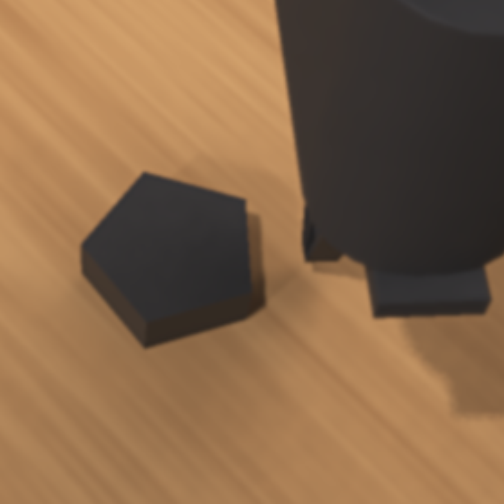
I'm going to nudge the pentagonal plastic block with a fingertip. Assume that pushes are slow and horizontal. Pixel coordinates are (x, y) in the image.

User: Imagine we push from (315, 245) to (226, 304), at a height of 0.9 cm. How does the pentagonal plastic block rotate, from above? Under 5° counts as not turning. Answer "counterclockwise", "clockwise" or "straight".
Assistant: clockwise
